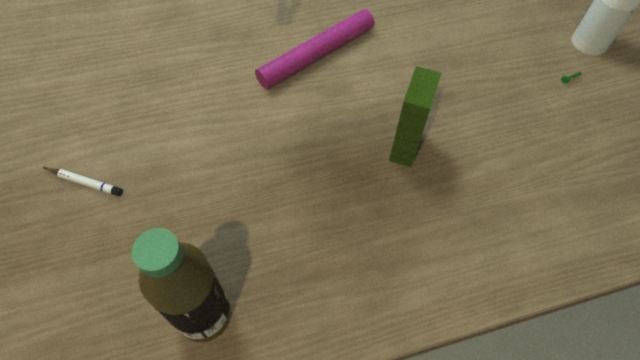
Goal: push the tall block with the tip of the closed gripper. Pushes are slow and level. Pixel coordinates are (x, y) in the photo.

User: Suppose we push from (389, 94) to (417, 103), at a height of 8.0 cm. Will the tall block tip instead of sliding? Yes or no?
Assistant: Yes
